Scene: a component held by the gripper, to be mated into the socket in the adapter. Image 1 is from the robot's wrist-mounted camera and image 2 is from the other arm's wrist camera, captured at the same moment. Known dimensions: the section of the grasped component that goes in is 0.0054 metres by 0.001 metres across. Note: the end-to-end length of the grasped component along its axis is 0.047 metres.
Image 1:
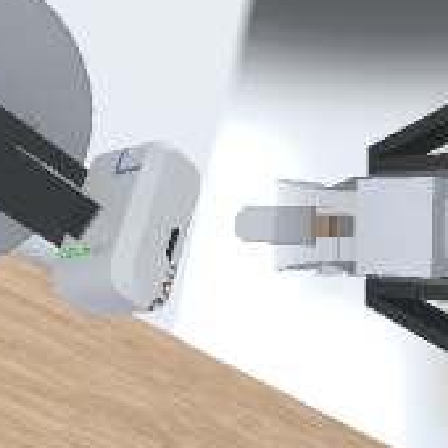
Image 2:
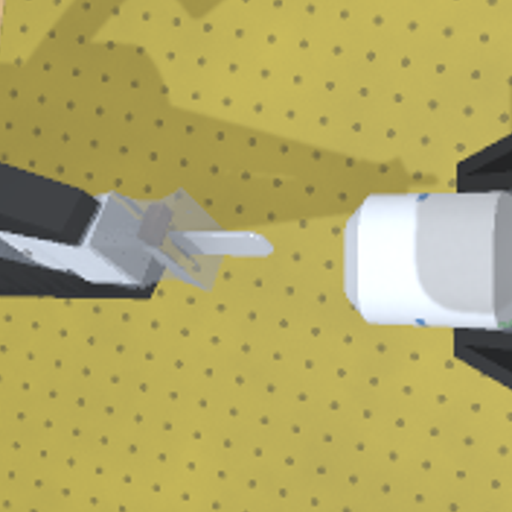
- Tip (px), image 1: [236, 224]
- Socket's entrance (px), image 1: [172, 242]
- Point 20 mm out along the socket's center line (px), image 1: [271, 228]
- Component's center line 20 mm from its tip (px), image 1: [348, 226]
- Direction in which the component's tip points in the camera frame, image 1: [-0.74, -0.03, 0.68]
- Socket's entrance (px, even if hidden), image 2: [389, 276]
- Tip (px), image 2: [266, 242]
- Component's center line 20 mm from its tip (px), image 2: [146, 240]
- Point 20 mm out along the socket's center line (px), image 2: [239, 273]
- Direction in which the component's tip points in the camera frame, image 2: [0.85, 0.04, -0.53]
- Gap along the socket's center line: 16.7 mm
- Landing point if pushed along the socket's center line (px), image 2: [392, 243]
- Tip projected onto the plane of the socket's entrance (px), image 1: [154, 236]
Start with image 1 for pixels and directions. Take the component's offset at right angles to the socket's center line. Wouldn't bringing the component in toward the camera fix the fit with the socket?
No
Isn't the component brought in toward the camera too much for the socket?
Yes
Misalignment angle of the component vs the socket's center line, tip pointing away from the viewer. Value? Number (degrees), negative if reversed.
5.4
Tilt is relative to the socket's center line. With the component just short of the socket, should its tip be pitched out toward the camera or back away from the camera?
Out toward the camera
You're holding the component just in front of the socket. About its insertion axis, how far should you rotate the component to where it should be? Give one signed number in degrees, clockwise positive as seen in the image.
+28.1°
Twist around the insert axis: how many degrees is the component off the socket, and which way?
28.1°, counterclockwise
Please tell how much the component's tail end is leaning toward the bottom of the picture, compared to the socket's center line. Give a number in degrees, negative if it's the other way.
6.8
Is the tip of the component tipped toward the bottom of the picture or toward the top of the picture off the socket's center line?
Up
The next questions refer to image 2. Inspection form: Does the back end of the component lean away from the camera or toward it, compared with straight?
The back end leans 8.7° away from the camera.
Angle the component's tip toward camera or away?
away
